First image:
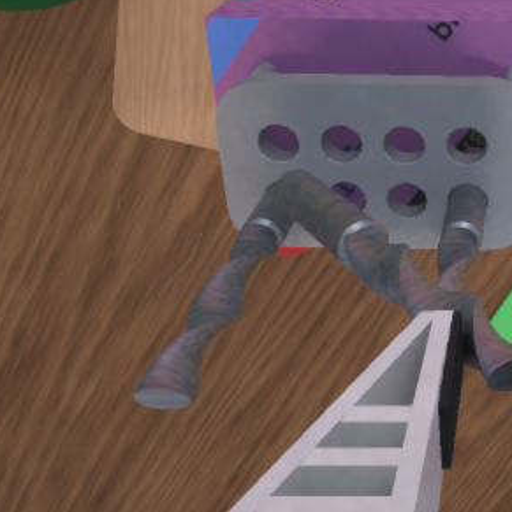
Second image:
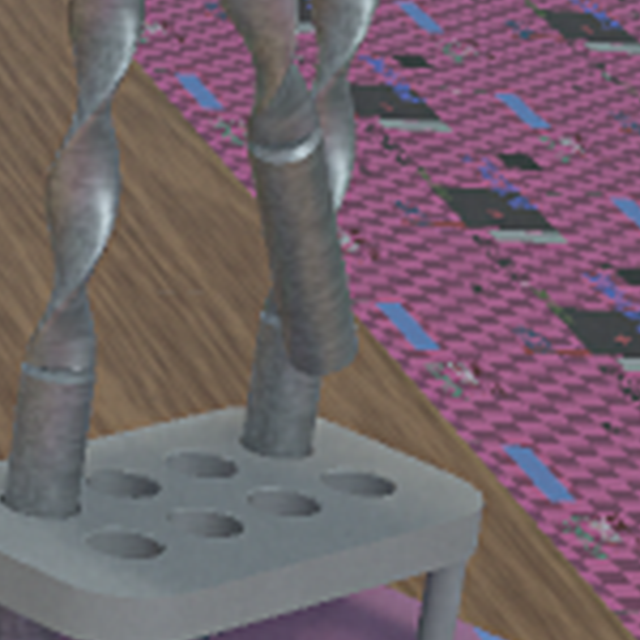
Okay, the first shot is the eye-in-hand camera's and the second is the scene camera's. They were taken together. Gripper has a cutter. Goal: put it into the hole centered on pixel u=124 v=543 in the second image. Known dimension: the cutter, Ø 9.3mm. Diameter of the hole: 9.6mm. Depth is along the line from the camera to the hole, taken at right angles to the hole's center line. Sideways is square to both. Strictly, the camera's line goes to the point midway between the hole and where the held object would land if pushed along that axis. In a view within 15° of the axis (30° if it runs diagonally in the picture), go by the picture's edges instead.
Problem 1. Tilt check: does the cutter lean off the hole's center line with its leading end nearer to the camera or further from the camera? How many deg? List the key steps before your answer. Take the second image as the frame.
If it were straight, the cutter would be seen about 72° from end-on
It's seen about 41° from end-on
Its back end leans 72 - 41 = 31° nearer to the camera, so its leading end points further from the camera
Answer: 31° further

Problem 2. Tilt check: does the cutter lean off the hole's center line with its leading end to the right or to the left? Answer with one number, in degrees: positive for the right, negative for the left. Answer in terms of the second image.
13

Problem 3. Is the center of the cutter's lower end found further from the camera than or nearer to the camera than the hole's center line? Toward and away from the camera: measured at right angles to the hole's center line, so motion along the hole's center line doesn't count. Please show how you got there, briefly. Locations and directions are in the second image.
The second image: leading end at x=322, y=352, hole at x=124, y=543
The first image: leading end at x=294, y=189, hole at x=466, y=146
Let g be the gap along the axis, d the offset away from the second image's camera, and s the offset to the right in the second image
s ≈ 21.1 mm
In the second image it looks 27.6 mm out along the axis: 0.93 g + 0.36 d - 0.01 s = 27.6
In the first image it looks -34.3 mm across the axis (right is positive): -0.62 d - 0.78 s = -34.3
Solving: g = 18.8 mm, d = 28.8 mm
Answer: further
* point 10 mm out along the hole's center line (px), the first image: x=462, y=165
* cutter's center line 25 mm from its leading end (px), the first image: x=333, y=221
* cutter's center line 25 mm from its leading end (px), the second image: x=299, y=222
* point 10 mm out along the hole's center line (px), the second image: x=135, y=467
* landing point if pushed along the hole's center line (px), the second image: x=302, y=488
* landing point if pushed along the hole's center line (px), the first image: x=316, y=153

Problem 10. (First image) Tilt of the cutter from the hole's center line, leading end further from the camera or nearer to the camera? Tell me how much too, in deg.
23° further

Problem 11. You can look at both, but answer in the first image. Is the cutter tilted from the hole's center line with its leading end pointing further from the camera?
yes
